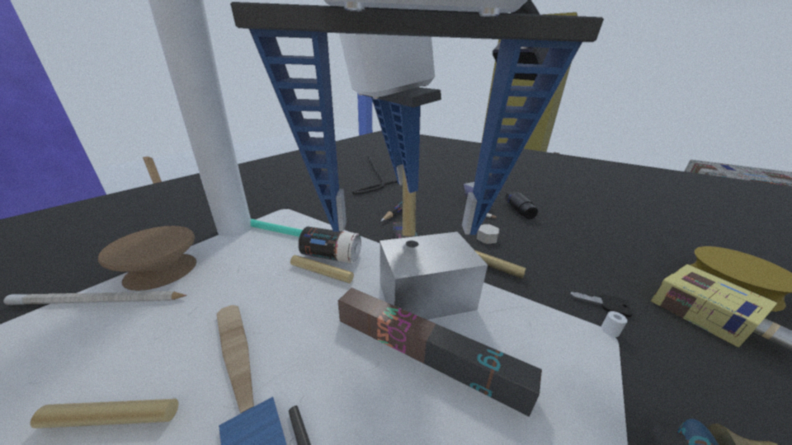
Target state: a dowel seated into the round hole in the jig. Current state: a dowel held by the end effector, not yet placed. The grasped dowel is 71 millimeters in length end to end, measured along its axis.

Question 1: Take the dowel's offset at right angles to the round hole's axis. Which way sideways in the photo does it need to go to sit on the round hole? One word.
right
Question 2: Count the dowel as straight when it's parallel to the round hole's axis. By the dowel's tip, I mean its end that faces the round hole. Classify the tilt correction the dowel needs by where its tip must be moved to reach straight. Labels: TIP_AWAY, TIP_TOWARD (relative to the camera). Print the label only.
TIP_AWAY
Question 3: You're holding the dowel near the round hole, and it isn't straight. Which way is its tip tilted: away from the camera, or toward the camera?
toward
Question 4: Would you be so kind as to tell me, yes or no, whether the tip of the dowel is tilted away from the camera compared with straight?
No
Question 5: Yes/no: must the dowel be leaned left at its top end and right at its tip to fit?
no
